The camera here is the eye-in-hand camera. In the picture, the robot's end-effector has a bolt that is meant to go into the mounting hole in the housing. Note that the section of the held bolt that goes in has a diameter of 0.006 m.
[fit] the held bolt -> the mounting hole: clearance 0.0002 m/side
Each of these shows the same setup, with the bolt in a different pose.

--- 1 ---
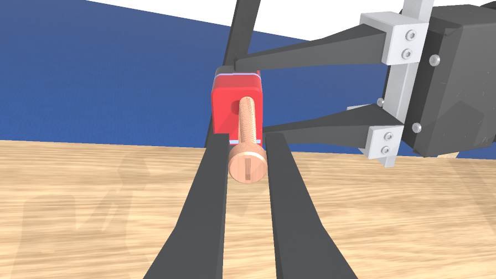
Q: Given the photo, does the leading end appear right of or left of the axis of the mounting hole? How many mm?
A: 3 mm right
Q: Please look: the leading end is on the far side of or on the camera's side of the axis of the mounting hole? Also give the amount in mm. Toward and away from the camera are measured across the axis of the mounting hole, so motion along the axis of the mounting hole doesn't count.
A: 2 mm to the camera's side
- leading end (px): (246, 103)
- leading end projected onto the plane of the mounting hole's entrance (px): (246, 102)
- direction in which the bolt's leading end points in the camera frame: [-0.01, -0.53, 0.85]

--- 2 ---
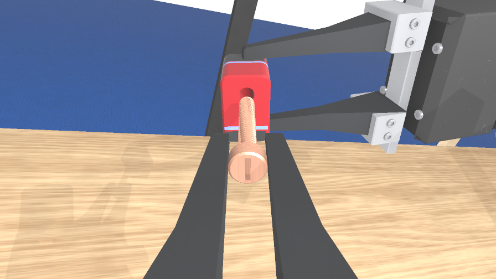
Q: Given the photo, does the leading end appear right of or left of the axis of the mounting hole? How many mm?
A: 0 mm
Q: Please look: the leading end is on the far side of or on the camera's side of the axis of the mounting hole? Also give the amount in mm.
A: 0 mm
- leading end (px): (246, 103)
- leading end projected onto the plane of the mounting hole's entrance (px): (246, 94)
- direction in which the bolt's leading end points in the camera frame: [-0.01, -0.53, 0.85]

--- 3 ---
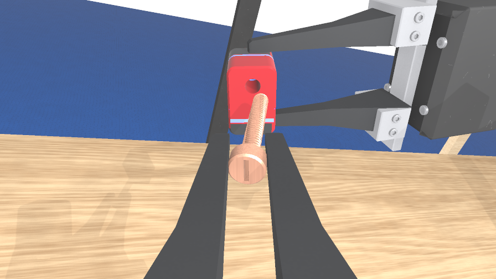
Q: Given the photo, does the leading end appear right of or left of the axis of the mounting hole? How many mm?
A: 3 mm right
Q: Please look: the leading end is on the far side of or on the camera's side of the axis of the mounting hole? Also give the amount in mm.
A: 2 mm to the far side
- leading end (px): (260, 99)
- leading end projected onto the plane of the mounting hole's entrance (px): (259, 90)
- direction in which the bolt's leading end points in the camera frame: [0.13, -0.57, 0.81]

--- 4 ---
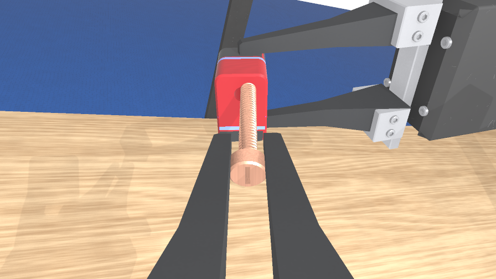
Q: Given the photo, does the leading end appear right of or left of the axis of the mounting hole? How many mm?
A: 2 mm right
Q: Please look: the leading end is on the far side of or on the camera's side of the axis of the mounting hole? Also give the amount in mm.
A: 3 mm to the camera's side
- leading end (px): (248, 88)
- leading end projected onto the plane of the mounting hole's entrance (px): (248, 88)
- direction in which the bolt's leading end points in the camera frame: [0.01, -0.70, 0.72]

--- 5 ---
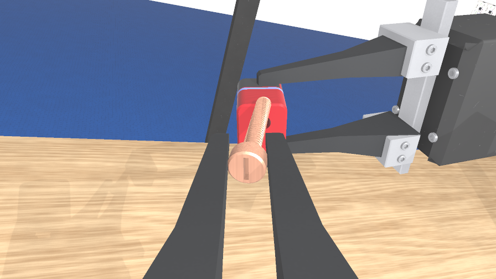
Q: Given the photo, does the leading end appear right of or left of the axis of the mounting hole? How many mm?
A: 1 mm right
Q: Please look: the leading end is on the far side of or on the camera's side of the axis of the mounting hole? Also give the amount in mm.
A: 9 mm to the camera's side
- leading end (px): (263, 103)
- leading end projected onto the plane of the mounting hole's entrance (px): (263, 102)
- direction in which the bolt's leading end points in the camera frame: [0.16, -0.53, 0.83]

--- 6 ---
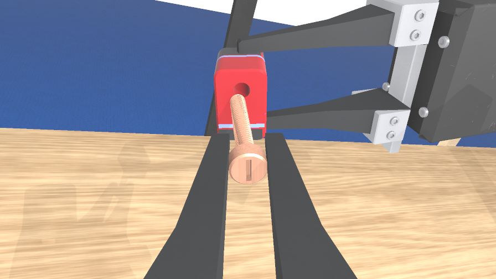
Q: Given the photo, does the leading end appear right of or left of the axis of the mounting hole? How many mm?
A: 2 mm left
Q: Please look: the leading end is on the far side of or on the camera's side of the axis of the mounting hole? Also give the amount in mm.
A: 4 mm to the far side
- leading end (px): (237, 100)
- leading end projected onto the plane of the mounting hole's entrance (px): (237, 99)
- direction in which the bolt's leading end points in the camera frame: [-0.10, -0.56, 0.82]

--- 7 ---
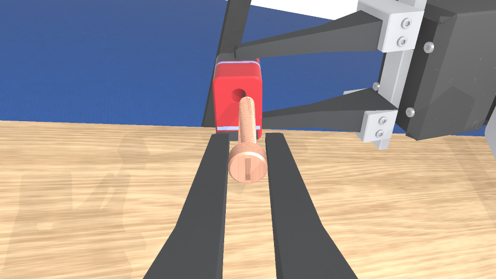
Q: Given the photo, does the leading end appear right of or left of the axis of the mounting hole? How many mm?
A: 3 mm right
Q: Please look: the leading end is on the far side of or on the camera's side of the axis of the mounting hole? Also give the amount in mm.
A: 1 mm to the camera's side
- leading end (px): (246, 103)
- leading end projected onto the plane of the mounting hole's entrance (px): (246, 93)
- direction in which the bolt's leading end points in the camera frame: [-0.01, -0.53, 0.85]

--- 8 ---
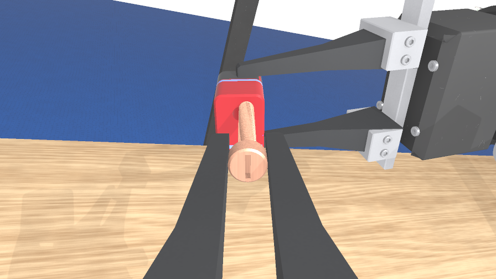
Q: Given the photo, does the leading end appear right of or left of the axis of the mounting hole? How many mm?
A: 2 mm right
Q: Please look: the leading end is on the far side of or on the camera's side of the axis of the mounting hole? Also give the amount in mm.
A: 4 mm to the camera's side
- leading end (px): (246, 108)
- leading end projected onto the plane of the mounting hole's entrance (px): (246, 105)
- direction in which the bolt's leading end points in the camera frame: [-0.01, -0.47, 0.88]
